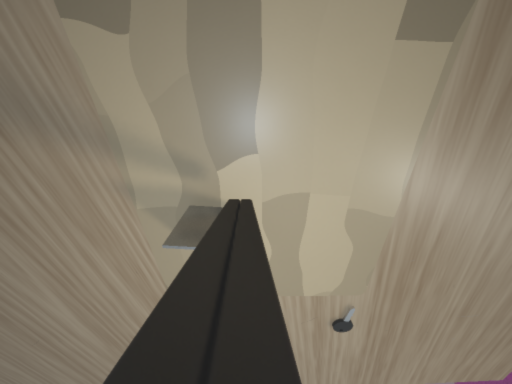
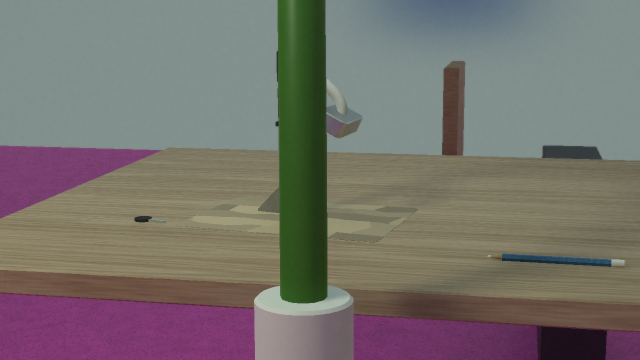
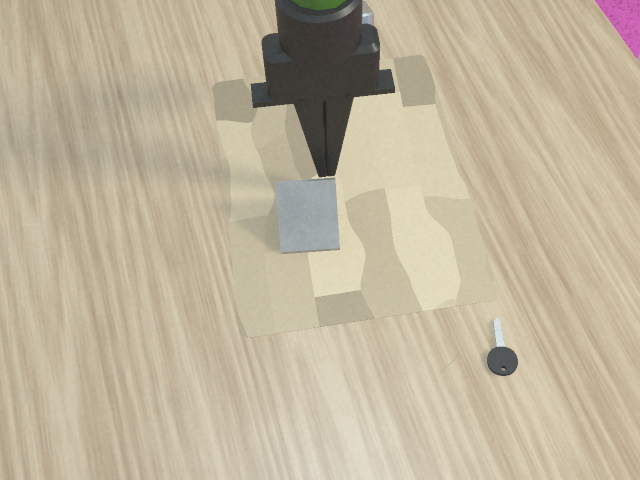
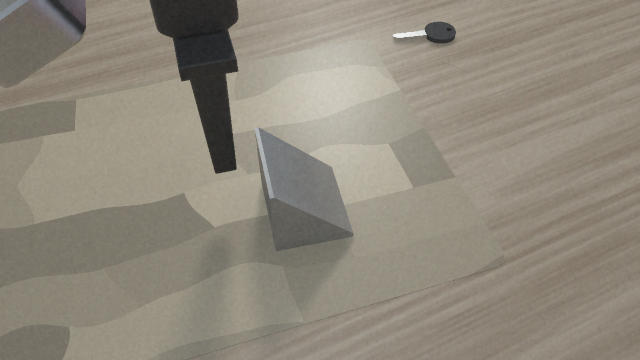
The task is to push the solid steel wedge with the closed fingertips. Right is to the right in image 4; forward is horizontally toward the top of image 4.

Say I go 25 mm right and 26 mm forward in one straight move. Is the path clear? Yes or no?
No
